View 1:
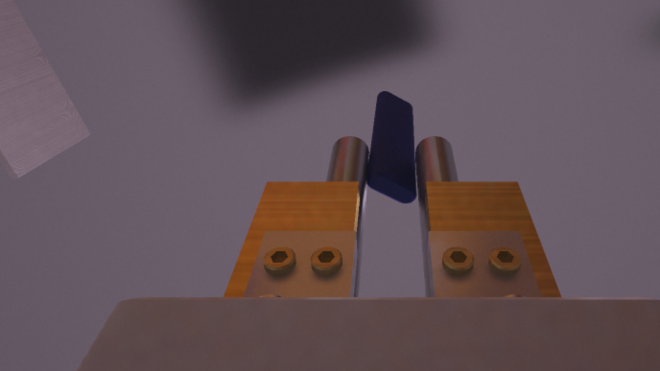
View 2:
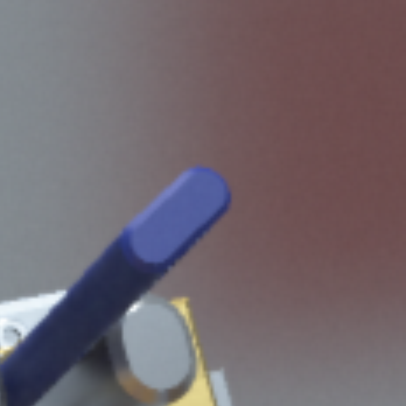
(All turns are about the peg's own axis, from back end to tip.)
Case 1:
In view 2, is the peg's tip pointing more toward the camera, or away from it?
toward
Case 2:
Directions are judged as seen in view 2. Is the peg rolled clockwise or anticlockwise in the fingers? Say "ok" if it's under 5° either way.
anticlockwise
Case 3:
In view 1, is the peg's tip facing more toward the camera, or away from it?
away
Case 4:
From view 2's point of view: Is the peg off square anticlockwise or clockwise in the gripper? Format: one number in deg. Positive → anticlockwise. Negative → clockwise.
30
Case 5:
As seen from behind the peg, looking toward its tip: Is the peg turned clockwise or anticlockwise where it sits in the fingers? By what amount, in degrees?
30° clockwise
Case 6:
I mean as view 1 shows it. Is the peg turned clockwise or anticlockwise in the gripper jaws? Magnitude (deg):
30° clockwise
